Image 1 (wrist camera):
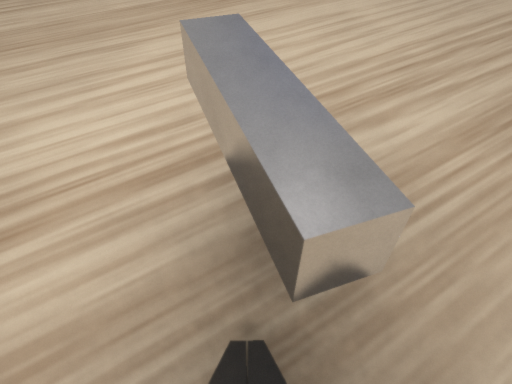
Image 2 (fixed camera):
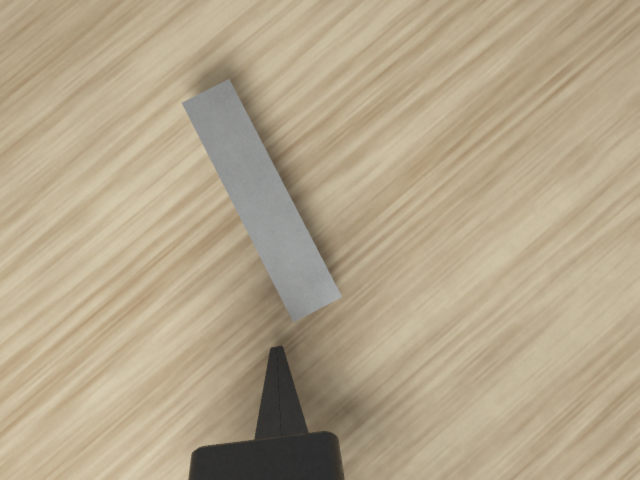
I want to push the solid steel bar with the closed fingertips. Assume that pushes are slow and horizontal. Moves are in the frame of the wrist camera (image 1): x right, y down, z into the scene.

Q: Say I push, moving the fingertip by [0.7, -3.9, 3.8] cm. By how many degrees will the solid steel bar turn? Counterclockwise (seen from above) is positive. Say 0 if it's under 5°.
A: 8
